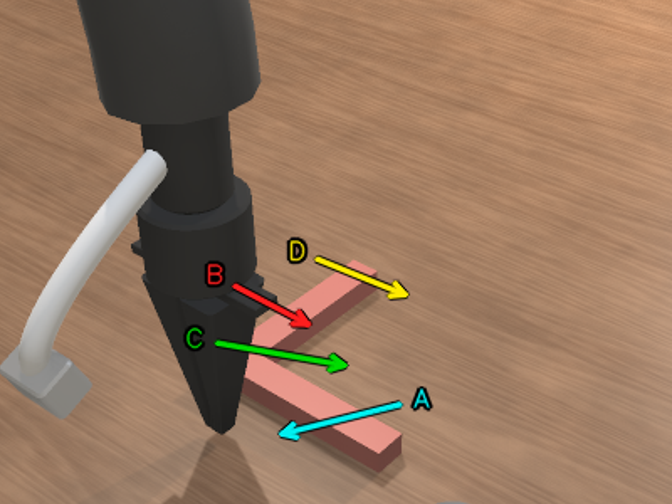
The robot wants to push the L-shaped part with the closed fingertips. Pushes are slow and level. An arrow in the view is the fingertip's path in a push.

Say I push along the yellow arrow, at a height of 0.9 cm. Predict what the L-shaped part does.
It slides, and turns clockwise by about 25° (seen from above).
